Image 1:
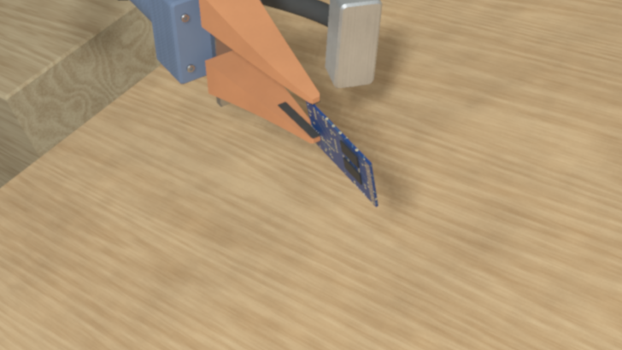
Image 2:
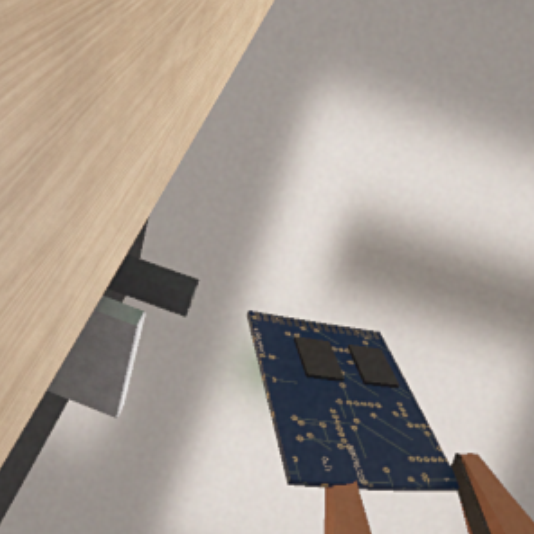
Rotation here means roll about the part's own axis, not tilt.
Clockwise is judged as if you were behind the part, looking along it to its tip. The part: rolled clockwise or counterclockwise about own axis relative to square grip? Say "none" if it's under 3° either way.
Clockwise
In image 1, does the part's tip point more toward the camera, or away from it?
Toward
